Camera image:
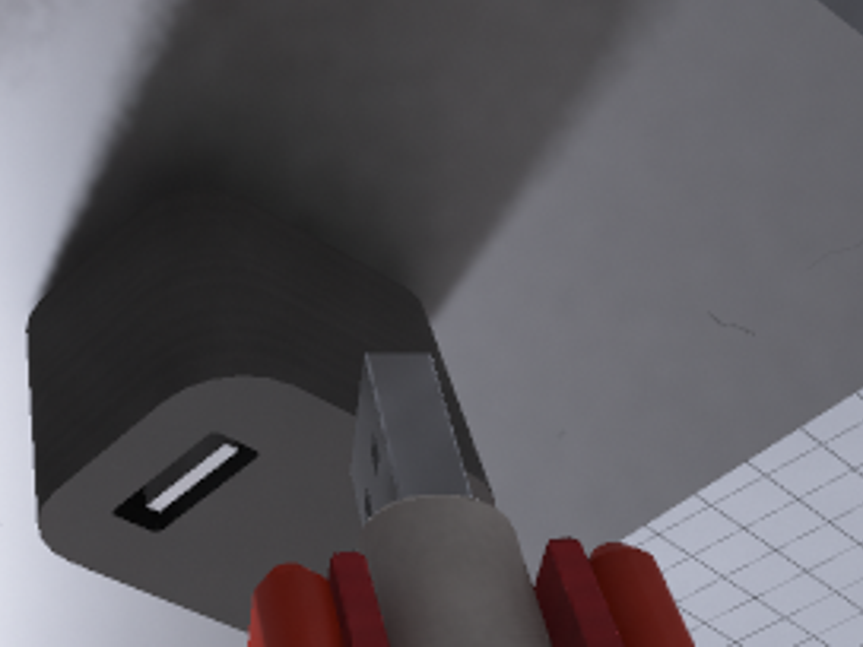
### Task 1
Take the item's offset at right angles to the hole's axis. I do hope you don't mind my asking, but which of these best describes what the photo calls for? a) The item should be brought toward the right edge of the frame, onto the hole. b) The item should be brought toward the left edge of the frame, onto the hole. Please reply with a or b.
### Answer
b
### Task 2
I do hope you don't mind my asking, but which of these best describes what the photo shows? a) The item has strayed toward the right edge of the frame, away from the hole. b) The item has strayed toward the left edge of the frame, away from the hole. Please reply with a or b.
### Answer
a
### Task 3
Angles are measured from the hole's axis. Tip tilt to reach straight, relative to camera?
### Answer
5° toward the camera.
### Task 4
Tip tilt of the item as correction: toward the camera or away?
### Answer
As correction, the tip should be tilted 5° toward the camera.
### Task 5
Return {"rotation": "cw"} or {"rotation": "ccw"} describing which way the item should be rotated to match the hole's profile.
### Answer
{"rotation": "cw"}
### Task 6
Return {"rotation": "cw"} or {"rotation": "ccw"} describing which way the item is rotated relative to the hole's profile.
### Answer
{"rotation": "ccw"}
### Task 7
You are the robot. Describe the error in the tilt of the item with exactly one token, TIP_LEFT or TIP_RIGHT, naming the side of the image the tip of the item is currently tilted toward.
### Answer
TIP_RIGHT
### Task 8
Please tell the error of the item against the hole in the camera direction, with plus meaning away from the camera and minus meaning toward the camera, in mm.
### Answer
-11.9 mm
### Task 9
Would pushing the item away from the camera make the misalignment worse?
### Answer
No
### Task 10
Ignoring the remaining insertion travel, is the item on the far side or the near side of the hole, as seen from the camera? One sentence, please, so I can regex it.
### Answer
It is on the near side.
